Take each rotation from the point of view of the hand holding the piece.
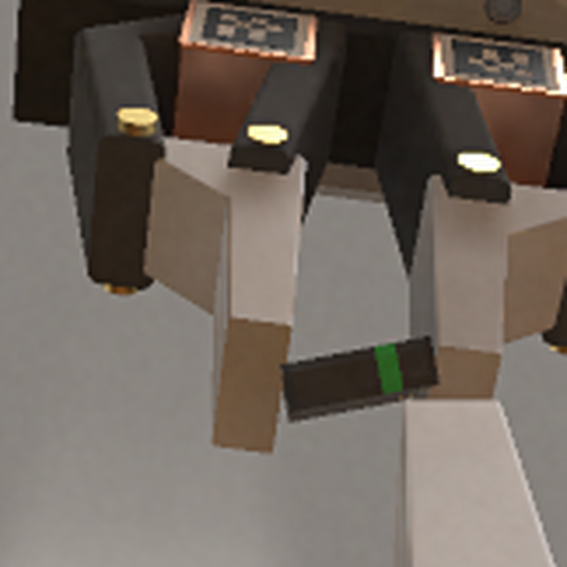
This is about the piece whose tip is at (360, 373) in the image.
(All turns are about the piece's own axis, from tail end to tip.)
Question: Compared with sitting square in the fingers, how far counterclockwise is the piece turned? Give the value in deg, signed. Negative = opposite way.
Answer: -19

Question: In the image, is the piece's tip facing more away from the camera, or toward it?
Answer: toward
